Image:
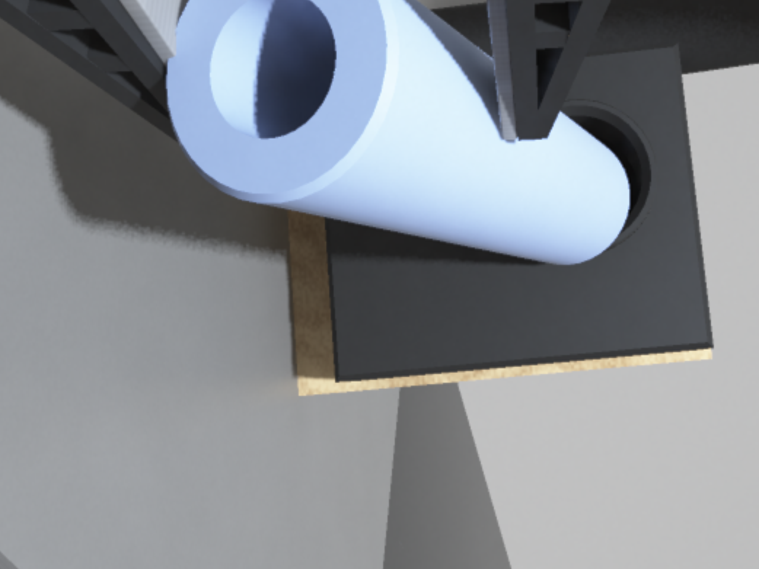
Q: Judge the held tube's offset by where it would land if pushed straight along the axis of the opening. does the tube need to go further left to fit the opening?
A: no
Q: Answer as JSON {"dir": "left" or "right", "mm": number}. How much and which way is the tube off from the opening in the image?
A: {"dir": "left", "mm": 3.1}
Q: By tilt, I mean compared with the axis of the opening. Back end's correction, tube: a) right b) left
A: a
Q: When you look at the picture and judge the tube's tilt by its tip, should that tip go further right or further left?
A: The tip should go further left.
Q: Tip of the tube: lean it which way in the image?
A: Left
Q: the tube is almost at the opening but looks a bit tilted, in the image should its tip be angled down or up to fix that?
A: its tip should be angled down.
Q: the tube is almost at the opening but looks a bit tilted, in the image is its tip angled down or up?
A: its tip is angled up.
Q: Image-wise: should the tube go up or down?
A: Up
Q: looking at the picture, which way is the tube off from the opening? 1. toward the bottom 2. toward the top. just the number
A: 1
